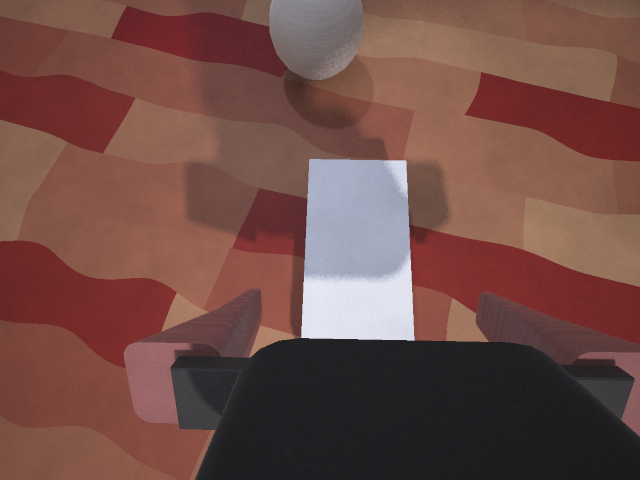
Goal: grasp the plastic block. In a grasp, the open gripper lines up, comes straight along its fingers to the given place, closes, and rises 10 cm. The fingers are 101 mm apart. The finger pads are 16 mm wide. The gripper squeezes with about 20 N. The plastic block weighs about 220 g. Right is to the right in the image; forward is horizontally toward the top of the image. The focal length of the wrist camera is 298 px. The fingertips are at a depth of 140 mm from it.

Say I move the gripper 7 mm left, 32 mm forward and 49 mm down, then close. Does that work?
Yes.

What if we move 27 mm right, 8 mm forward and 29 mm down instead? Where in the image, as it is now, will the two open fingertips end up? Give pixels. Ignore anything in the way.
(320, 292) and (499, 295)

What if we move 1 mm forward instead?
(262, 303) and (478, 306)
